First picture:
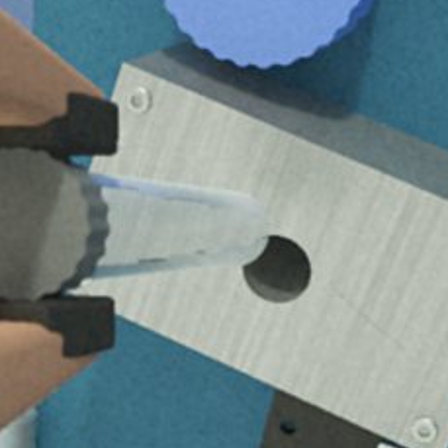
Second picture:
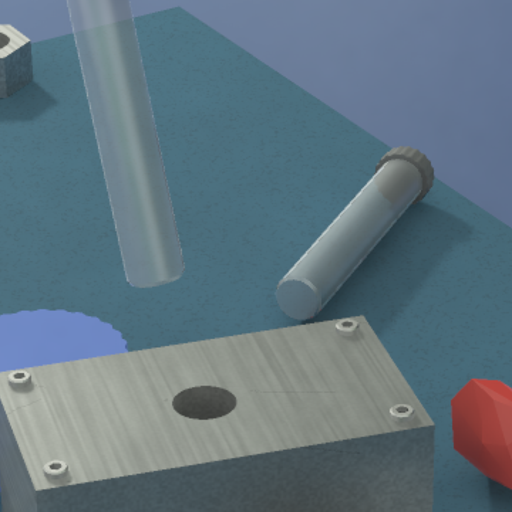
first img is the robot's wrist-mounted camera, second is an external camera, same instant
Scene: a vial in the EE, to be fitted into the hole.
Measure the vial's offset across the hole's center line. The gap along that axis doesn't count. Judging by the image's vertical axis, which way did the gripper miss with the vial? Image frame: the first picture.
Up
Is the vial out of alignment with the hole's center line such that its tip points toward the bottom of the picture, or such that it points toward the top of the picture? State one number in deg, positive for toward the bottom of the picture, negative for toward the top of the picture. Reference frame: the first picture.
16
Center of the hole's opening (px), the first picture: (276, 269)
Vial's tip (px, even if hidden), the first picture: (234, 228)
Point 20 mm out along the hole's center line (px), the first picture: (249, 302)
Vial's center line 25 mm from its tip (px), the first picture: (187, 227)
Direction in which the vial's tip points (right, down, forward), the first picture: [0.27, -0.02, 0.96]
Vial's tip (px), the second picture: (156, 278)
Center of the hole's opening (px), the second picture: (204, 402)
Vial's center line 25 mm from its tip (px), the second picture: (133, 168)
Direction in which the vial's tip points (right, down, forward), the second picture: [0.20, 0.92, 0.34]
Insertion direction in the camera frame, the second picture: [0.04, 0.84, 0.55]
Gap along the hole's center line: 24.8 mm
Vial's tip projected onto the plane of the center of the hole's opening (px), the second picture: (160, 376)
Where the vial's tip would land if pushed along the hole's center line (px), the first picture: (270, 195)
